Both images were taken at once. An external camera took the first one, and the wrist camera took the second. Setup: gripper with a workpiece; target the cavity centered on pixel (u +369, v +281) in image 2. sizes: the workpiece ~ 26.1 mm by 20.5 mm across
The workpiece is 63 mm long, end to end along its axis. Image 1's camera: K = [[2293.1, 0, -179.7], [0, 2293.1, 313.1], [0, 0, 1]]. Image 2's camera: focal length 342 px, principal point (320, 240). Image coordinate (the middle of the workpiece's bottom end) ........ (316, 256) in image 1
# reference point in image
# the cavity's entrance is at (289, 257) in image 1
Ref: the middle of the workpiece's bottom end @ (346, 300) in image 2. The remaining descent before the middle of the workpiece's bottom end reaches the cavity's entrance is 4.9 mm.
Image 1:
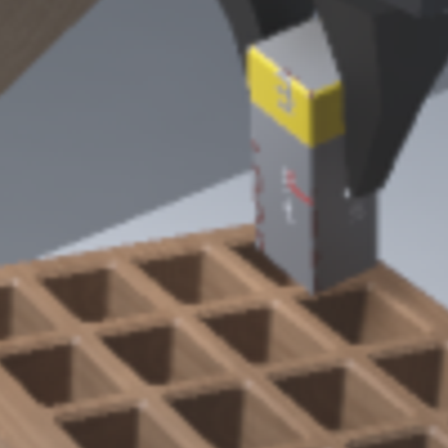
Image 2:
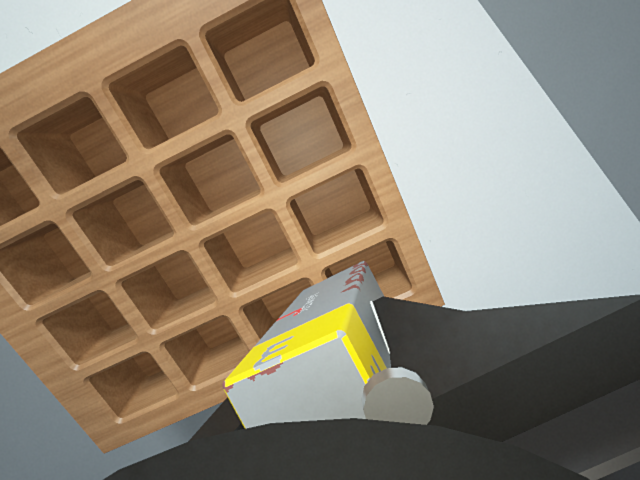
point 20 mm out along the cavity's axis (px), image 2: (381, 306)
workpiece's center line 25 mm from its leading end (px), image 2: (335, 327)
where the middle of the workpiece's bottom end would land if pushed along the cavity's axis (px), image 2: (344, 295)
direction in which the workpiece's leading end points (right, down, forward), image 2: [0.19, -0.13, 0.97]
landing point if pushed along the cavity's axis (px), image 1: (314, 273)

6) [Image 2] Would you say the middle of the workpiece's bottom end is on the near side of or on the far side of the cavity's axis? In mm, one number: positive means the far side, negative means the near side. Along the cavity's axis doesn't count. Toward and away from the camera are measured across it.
1.9

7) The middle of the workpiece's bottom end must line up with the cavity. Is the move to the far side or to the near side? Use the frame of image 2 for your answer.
near side
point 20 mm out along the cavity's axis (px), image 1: (297, 187)
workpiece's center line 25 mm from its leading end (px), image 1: (315, 180)

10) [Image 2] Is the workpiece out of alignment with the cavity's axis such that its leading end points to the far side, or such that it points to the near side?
far side

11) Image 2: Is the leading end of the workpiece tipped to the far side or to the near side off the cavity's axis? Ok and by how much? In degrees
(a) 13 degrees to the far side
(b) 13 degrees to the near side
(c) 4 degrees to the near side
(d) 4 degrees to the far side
a

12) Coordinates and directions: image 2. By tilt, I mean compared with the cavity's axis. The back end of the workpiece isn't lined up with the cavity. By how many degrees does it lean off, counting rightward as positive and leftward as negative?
-10°
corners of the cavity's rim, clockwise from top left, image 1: (227, 242), (297, 230), (354, 272), (281, 285)

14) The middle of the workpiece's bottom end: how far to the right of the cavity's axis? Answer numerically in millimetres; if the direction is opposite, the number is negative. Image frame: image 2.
-10.4

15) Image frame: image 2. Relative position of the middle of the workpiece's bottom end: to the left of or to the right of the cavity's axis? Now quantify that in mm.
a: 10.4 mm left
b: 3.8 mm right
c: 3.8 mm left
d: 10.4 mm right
a
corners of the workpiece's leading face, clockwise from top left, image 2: (304, 292), (364, 262), (389, 310), (328, 337)

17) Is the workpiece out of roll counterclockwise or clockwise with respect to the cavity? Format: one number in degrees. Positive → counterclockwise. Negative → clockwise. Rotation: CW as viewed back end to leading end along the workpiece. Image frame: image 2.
4

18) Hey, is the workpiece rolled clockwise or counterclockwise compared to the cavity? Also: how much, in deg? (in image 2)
counterclockwise, 4 degrees

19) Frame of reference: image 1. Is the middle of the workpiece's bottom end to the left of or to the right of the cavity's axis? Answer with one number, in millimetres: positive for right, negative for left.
6.7

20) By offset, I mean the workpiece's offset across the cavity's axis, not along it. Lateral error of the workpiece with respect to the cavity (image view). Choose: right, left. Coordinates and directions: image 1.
Right
